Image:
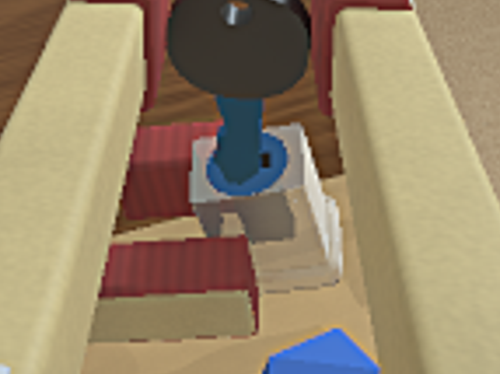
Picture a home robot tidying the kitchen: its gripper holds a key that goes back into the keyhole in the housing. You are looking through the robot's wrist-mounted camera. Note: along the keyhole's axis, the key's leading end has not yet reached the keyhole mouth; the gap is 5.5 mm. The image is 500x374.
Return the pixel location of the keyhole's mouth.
x=246, y=163

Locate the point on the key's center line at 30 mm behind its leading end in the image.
x=239, y=24

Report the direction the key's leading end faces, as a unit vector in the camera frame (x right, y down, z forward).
[0.01, 0.76, 0.65]

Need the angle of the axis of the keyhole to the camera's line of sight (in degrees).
43 deg

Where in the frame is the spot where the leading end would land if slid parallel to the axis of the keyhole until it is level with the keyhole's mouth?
x=244, y=200

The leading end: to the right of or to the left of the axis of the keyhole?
left

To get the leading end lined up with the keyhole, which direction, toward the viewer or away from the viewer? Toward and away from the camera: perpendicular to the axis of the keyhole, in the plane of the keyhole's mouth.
away

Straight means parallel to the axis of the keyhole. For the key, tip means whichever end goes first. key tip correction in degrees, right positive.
15

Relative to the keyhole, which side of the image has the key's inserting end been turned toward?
Left
